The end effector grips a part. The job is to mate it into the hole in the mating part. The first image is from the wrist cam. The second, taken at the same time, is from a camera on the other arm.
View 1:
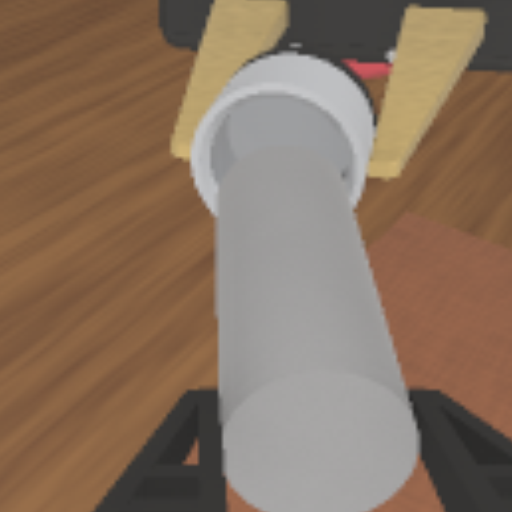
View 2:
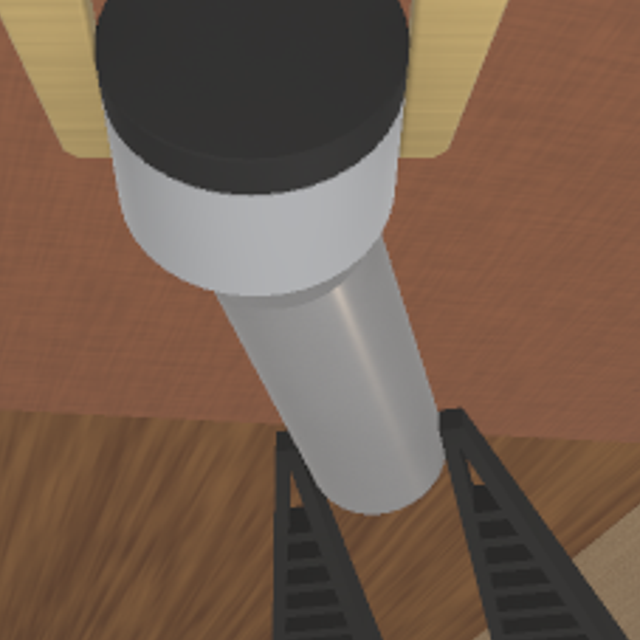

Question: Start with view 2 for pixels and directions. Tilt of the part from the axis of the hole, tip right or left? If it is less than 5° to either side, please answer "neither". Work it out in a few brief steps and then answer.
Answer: Tip at (285, 231)
50 mm back along its center line: (352, 391)
If it were straight, that would be at (285, 397)
The difference has a component of 66.3 px right
At about 5.5 px/mm, that's 66.3 / 5.5 = 12.1 mm
Its back end leans asin(12.1 / 50) = 14° that way, so its tip points left
Final answer: Left

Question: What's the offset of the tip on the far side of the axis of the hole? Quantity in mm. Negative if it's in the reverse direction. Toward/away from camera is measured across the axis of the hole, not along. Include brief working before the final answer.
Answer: View 2: tip at (285, 231), hole at (256, 181)
View 1: tip at (281, 205), hole at (276, 167)
Let g be the gap along the axis, d the offset away from view 2's camera, and s the offset to the right in view 2
s ≈ 3.9 mm
In view 2 it looks 7.5 mm out along the axis: 0.63 g - 0.78 d + 0.01 s = 7.5
In view 1 it looks 6.7 mm out along the axis: 0.43 g + 0.85 d - 0.29 s = 6.7
Solving: g = 14.3 mm, d = 2.0 mm
Final answer: 2.0

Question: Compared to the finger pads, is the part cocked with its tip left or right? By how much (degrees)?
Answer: Right, 1°
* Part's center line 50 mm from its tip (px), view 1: (303, 346)
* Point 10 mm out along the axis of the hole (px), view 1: (267, 186)
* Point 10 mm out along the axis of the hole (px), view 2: (258, 225)
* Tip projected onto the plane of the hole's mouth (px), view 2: (284, 170)
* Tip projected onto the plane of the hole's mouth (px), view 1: (293, 177)
